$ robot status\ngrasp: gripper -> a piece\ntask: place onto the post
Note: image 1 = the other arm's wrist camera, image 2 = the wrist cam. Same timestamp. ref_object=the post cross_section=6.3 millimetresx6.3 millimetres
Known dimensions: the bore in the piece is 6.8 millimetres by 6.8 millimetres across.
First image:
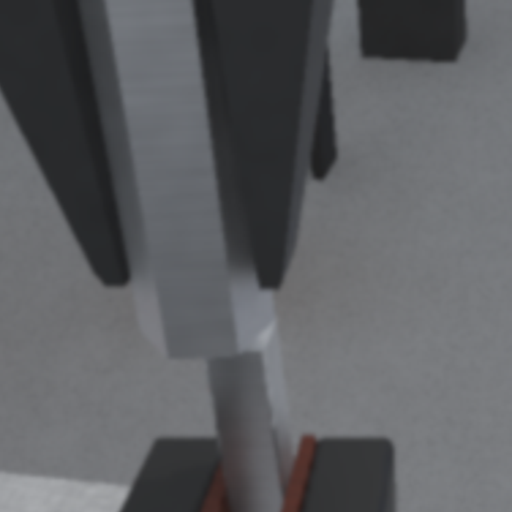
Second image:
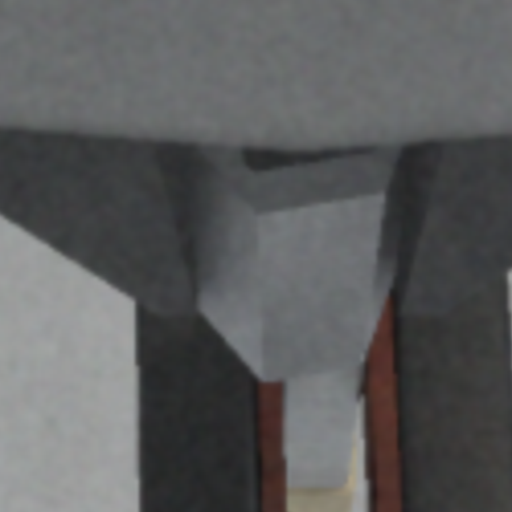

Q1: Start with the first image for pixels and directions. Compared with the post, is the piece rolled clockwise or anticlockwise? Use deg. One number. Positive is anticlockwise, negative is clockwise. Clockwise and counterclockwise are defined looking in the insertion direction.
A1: +10.3
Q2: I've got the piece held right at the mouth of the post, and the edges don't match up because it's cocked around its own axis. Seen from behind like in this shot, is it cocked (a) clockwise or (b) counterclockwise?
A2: b
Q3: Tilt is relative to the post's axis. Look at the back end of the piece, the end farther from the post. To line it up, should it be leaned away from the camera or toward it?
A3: Toward it
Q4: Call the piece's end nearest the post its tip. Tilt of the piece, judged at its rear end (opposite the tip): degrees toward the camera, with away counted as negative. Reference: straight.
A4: -1.8°
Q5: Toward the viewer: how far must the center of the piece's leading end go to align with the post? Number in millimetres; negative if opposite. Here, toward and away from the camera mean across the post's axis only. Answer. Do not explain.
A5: -2.5
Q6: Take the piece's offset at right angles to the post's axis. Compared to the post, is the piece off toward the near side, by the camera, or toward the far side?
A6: Toward the near side, 2.5 mm.
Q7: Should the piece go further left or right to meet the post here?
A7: right
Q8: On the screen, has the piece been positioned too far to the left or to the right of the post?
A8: It has been positioned too far to the left.
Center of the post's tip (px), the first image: (239, 332)
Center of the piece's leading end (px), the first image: (208, 327)
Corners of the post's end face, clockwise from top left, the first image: (216, 314), (277, 315), (264, 351), (200, 350)
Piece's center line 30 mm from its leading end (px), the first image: (163, 23)
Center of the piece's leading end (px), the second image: (297, 294)
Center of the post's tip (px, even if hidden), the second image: (327, 257)
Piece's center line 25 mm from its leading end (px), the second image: (299, 169)
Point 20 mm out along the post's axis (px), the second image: (331, 169)
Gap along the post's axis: 2.8 mm
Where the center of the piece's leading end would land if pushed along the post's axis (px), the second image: (297, 304)
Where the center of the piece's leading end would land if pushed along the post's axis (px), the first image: (212, 351)
